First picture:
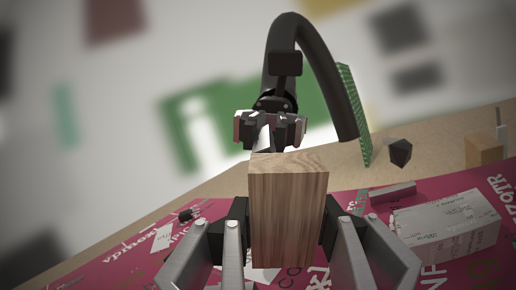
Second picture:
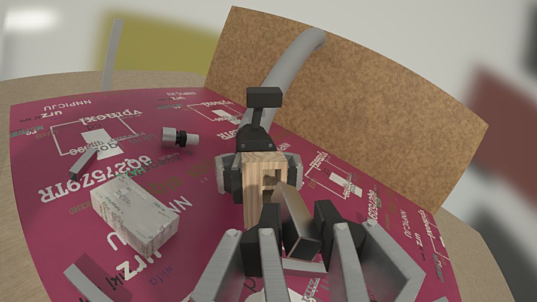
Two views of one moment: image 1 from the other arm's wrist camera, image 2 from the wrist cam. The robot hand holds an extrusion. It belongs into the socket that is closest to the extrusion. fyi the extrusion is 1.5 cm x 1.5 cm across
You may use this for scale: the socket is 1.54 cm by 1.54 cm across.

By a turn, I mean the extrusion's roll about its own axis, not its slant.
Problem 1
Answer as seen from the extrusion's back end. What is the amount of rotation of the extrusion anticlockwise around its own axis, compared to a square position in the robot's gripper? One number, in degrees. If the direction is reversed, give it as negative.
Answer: -26
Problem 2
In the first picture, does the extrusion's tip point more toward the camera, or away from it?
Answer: Toward
